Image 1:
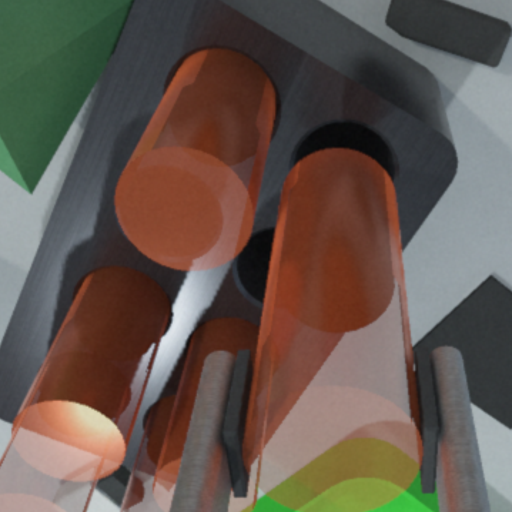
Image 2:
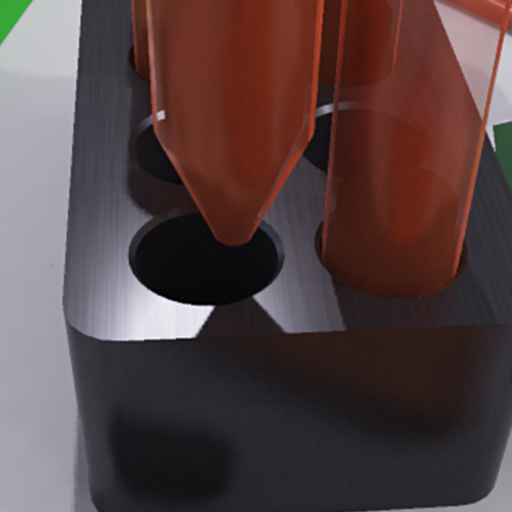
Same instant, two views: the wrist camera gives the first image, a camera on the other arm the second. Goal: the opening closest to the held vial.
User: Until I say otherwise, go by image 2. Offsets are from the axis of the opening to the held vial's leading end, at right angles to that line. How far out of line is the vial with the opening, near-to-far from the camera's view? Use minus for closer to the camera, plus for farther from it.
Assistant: -5.8 mm
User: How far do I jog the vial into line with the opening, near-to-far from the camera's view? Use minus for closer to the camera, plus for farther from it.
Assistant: +5.8 mm
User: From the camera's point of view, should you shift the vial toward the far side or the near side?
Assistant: The far side
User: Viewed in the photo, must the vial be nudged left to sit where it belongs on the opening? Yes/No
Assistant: Yes
